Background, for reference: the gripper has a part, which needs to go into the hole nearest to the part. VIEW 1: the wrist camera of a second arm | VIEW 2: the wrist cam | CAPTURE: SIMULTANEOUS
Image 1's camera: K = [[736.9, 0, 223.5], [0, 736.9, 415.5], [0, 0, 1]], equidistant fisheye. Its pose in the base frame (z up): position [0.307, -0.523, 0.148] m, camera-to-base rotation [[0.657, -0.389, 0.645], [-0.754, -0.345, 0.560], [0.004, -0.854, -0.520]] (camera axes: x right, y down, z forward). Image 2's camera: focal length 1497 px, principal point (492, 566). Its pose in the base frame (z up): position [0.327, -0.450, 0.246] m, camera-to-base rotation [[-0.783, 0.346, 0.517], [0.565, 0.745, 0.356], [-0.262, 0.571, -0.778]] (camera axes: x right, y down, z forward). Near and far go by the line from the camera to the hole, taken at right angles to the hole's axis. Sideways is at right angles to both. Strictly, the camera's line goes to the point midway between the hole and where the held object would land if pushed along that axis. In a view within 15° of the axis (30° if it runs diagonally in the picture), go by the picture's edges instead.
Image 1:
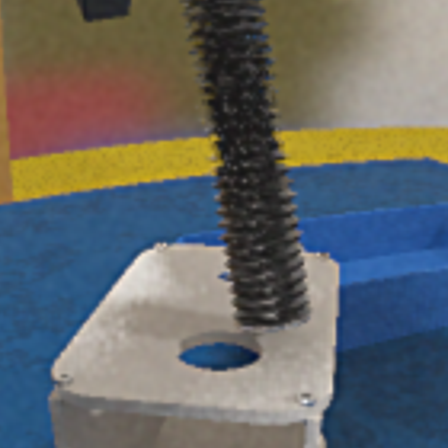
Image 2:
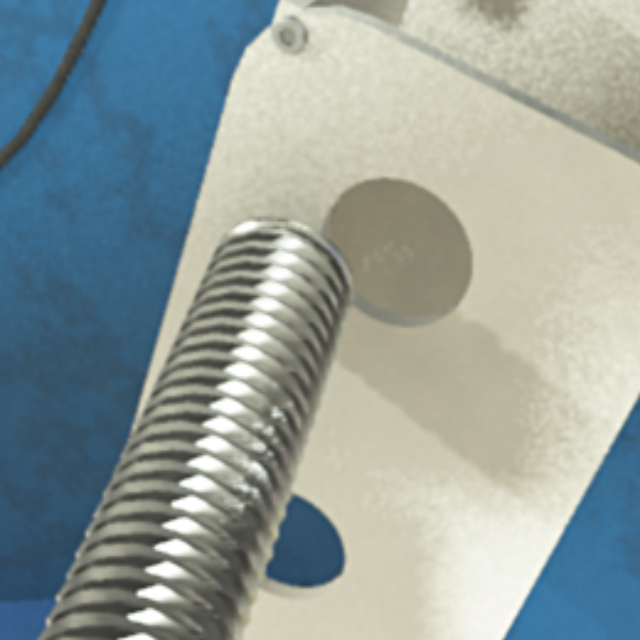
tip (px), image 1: (273, 322)
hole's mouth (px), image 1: (219, 350)
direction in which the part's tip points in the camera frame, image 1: [0.16, 0.91, 0.38]
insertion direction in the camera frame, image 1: [0.00, 0.85, 0.52]
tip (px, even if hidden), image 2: (284, 276)
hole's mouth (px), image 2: (396, 254)
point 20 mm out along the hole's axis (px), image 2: (345, 321)
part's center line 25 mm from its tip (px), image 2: (237, 396)
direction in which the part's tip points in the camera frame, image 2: [0.13, -0.72, 0.68]
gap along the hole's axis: 5 mm
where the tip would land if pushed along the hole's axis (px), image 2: (297, 261)
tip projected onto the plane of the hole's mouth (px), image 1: (272, 339)
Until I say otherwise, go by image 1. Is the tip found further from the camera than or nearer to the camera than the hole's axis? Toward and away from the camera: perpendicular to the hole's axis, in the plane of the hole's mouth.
further
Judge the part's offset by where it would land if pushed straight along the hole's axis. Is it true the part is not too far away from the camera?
No
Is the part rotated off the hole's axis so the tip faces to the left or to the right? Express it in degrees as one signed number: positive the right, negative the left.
9.7
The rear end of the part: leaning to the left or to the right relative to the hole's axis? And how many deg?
9.7 degrees left
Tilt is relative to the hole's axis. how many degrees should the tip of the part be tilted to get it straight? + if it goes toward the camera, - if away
-8.3°
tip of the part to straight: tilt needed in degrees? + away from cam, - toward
+8.3°
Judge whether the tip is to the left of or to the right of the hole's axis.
right
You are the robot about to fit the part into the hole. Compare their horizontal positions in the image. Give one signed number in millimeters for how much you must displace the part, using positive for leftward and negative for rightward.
+13 mm
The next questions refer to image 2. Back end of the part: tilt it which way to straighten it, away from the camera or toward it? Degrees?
Toward the camera, 3.7°
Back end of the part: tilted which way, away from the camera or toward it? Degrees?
Away from the camera, 3.7°
